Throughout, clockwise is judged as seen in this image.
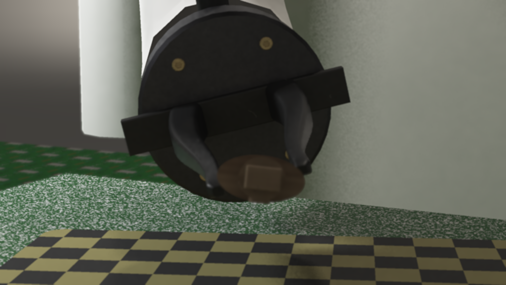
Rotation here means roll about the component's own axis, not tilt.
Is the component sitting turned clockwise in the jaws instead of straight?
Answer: yes

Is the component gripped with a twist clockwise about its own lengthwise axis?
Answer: yes
